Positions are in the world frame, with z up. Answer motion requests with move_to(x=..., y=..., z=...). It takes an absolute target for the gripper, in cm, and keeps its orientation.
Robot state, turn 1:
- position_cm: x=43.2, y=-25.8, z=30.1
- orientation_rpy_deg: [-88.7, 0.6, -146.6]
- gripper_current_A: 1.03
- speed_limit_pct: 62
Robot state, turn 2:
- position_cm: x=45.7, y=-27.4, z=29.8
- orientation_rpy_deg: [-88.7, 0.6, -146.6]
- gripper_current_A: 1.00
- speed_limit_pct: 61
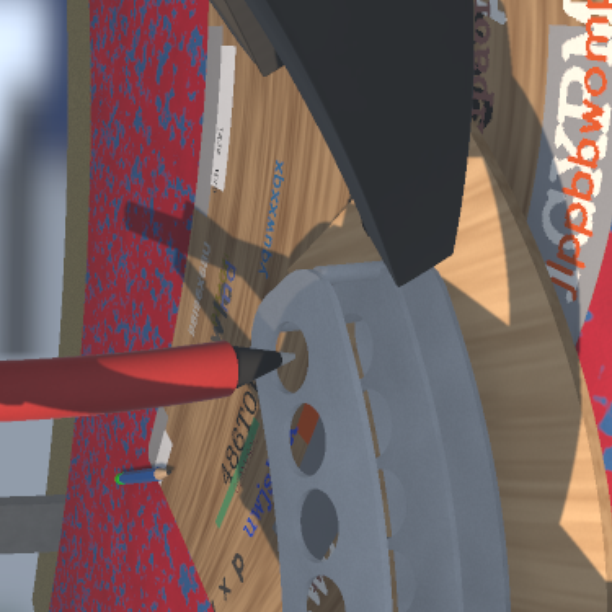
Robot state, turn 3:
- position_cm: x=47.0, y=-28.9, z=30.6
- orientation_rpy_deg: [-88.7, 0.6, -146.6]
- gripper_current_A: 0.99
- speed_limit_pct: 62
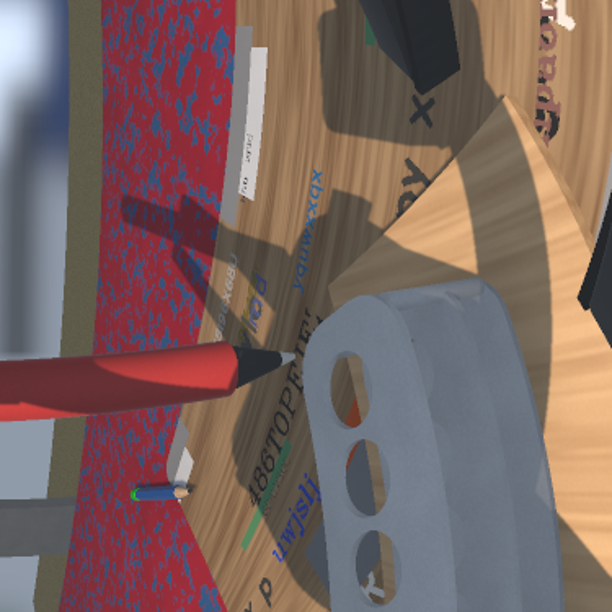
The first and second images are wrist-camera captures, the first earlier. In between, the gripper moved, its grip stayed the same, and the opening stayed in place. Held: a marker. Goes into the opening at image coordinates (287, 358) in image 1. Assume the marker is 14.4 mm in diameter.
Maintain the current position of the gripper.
move_to(x=47.0, y=-28.9, z=30.6)
